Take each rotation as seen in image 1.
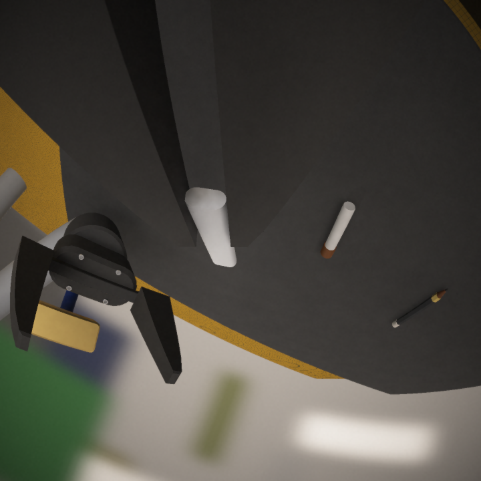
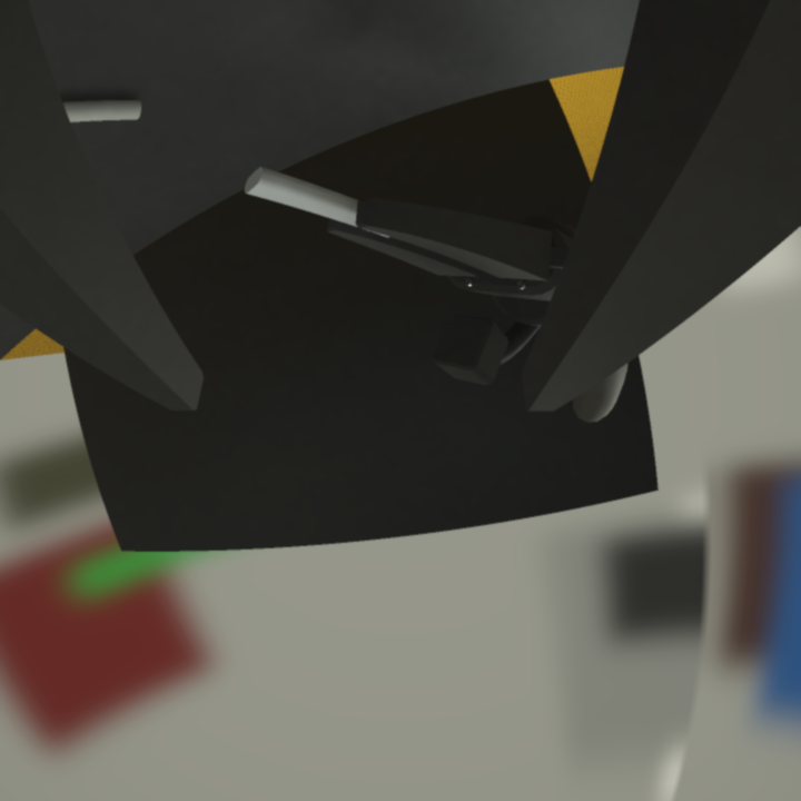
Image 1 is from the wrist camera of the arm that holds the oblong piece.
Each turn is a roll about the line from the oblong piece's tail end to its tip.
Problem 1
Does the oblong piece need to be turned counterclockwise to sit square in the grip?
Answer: Yes
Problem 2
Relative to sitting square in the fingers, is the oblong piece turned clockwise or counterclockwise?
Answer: Clockwise
